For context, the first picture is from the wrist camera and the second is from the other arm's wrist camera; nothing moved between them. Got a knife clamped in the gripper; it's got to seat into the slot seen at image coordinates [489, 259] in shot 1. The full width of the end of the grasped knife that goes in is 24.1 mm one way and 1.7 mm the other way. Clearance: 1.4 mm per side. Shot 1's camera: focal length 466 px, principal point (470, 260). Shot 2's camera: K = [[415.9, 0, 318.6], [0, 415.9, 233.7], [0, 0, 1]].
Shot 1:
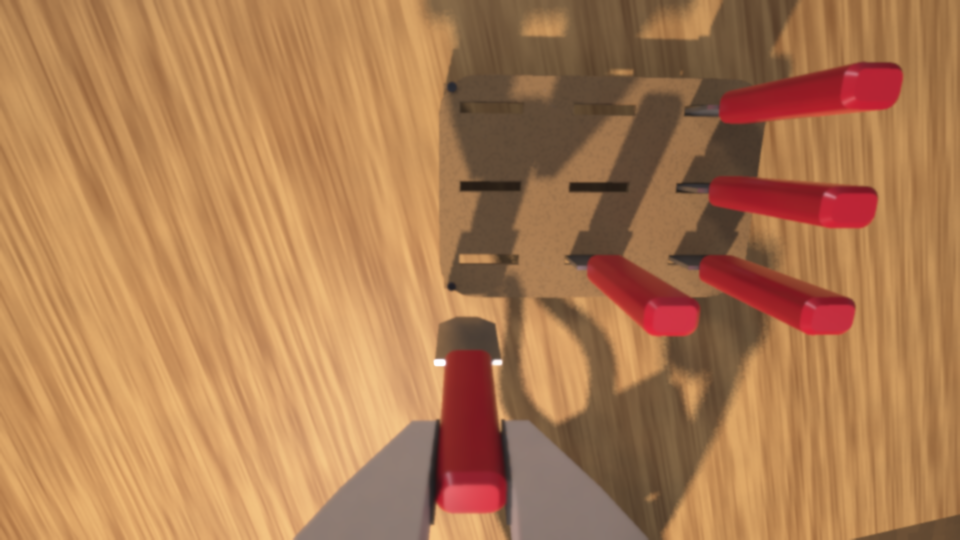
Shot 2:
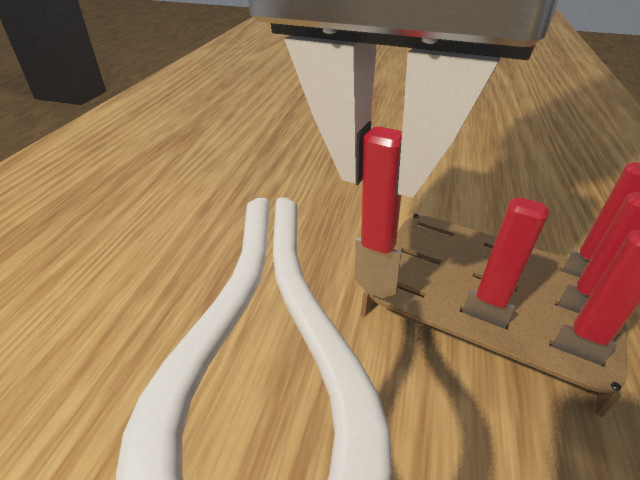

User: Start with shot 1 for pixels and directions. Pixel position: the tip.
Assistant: (467, 317)

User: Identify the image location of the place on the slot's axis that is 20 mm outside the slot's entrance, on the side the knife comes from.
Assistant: (493, 270)

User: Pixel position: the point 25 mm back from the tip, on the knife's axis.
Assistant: (467, 344)

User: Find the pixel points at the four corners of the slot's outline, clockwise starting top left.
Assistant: (459, 254), (518, 254), (518, 264), (459, 264)

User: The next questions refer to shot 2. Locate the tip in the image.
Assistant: (374, 294)

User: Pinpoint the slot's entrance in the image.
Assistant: (403, 287)

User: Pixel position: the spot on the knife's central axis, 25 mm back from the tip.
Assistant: (376, 264)

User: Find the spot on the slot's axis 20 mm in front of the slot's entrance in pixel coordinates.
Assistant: (408, 263)

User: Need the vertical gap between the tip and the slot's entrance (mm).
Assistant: 10

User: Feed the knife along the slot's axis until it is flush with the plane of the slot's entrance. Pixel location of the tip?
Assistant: (373, 306)

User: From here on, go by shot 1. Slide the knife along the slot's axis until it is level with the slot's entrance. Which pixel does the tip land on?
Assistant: (466, 309)

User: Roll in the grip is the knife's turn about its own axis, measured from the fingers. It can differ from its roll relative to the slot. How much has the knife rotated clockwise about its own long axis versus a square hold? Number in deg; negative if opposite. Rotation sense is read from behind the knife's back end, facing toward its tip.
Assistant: 0

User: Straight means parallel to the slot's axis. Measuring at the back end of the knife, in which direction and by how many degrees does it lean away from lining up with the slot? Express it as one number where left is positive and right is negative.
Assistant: +2°

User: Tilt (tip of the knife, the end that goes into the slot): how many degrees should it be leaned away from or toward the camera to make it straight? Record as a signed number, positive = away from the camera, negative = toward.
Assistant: 4°

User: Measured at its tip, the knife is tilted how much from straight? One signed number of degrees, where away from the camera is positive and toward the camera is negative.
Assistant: -4°

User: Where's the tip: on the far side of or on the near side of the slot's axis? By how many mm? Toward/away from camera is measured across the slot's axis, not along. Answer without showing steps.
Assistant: 21 mm to the far side

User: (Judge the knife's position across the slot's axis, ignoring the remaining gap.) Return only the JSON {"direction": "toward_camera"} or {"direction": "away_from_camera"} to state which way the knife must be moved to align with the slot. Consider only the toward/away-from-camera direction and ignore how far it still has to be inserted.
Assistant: {"direction": "toward_camera"}

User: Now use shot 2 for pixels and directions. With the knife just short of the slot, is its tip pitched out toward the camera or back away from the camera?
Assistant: Back away from the camera

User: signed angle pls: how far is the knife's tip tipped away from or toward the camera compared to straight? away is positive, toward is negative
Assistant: +4°
